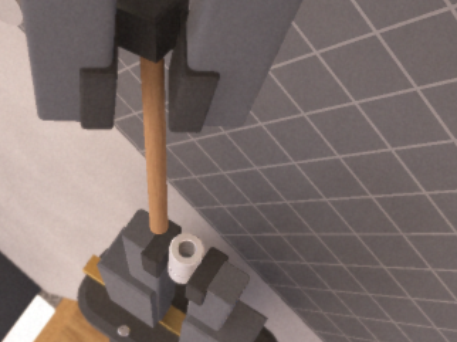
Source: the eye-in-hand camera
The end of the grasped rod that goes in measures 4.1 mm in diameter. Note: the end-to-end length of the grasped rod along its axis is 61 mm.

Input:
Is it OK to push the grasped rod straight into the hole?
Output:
No. Tilt the grasped rod's rear end 18 degrees toward the bottom of the picture, pivoting on its tip. Move the grasped rod 7.5 mm right. Then push it straight in.
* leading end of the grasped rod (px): [159, 226]
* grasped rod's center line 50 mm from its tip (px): [151, 54]
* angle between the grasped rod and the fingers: 17 degrees
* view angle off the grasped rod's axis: 35 degrees
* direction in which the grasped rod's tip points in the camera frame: [0.11, 0.59, 0.80]
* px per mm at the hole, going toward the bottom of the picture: 3.7
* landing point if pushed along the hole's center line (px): [158, 250]
